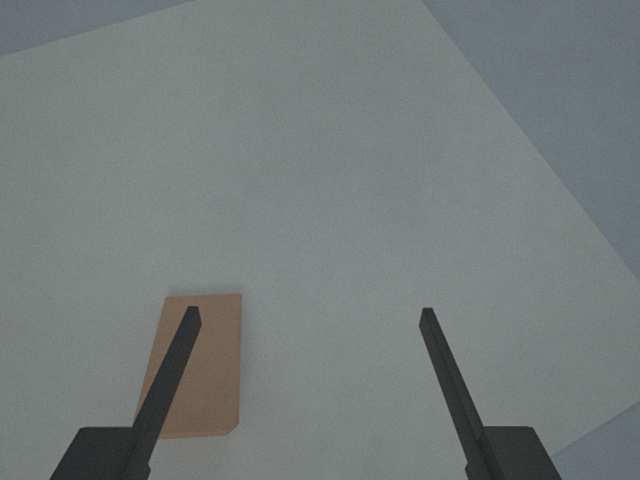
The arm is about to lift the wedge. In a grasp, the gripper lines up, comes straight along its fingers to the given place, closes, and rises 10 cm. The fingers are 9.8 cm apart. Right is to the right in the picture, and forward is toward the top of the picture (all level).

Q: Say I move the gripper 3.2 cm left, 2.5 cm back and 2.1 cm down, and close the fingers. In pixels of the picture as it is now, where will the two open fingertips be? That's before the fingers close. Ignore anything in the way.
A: (140, 374) and (346, 374)

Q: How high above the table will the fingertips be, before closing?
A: 1.3 cm

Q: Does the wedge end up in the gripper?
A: Yes

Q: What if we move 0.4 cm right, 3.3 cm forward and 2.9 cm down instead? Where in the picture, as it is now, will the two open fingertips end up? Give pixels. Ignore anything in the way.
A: (230, 262) and (406, 264)
